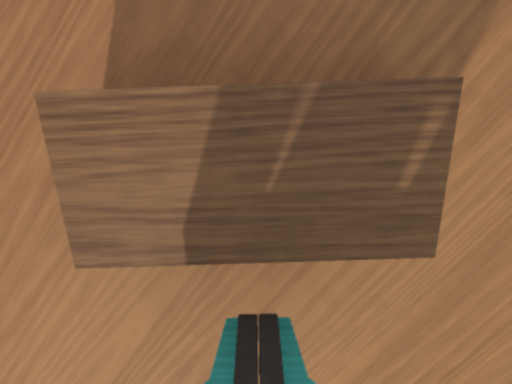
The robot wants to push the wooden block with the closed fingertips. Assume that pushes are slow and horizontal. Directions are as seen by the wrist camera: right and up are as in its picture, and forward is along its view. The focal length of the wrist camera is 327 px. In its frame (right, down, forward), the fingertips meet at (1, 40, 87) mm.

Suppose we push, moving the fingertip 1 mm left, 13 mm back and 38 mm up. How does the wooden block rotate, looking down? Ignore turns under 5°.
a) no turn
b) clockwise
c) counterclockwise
a
